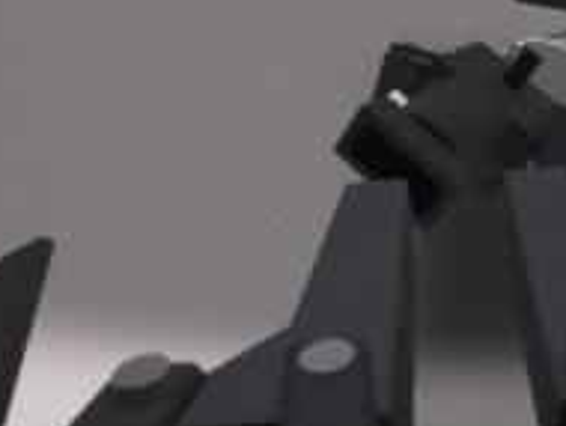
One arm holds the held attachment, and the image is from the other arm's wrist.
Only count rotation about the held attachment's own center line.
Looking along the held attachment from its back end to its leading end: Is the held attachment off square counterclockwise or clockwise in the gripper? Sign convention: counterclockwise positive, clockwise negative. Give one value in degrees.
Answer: 22.7
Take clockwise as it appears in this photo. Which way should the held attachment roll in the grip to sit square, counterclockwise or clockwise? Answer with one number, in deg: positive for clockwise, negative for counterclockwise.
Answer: -22.7
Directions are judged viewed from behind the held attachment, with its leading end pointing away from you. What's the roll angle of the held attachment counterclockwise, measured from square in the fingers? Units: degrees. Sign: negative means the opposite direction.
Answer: 22.7
